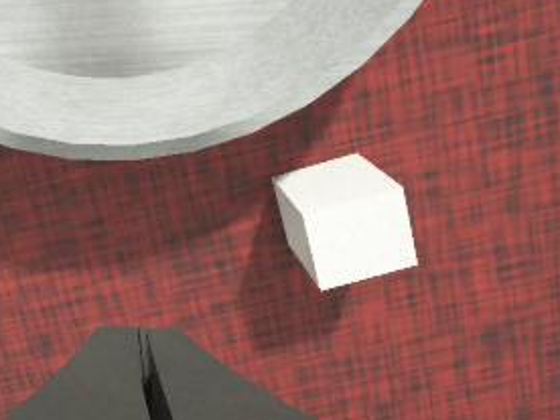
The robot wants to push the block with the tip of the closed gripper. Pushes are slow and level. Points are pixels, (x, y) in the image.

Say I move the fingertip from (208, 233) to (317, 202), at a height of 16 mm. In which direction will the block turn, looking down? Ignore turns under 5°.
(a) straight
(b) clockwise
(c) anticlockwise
b
